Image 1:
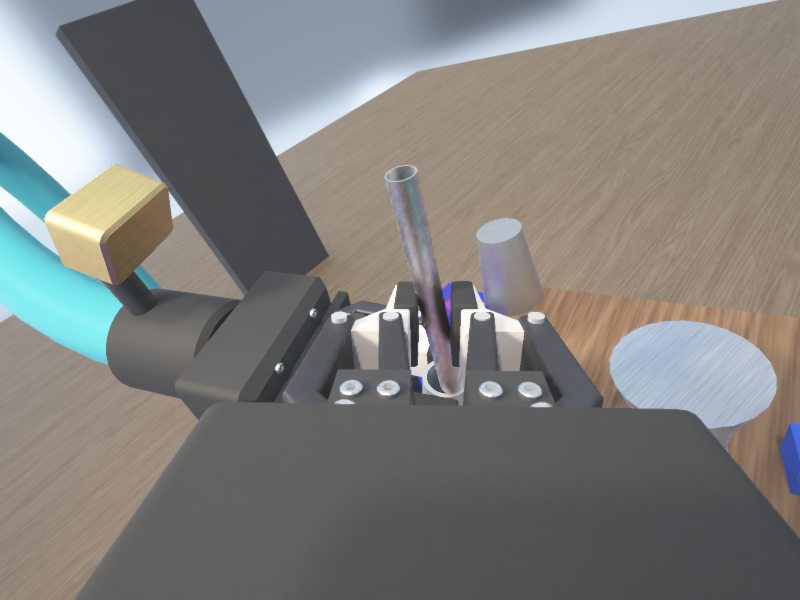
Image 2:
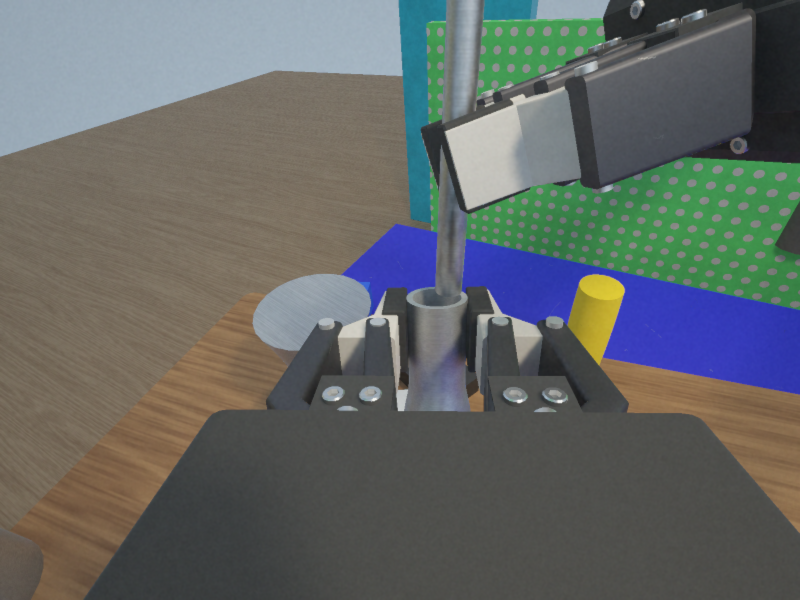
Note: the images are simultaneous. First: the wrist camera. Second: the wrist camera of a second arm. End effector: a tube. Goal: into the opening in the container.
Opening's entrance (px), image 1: (445, 377)
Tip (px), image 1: (450, 384)
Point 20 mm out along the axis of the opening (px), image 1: (447, 347)
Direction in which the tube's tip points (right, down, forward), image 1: [0.22, 0.71, 0.67]
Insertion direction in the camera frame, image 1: [0.05, 0.72, 0.69]
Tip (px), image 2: (448, 290)
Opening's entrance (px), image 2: (436, 297)
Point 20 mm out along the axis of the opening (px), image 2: (436, 238)
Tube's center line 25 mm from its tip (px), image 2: (452, 219)
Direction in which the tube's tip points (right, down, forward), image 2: [0.01, 0.85, 0.52]
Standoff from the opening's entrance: 1 mm
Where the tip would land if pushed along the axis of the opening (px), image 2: (448, 293)
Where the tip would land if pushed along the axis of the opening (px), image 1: (450, 386)

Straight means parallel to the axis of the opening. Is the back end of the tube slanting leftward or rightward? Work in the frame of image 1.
It slants leftward.

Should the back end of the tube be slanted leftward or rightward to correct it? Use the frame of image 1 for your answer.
It should be slanted rightward.

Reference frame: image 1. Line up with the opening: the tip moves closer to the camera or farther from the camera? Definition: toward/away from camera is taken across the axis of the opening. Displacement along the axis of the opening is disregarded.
Farther

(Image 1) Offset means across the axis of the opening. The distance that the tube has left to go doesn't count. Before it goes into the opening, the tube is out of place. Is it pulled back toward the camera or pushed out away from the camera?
Pulled back
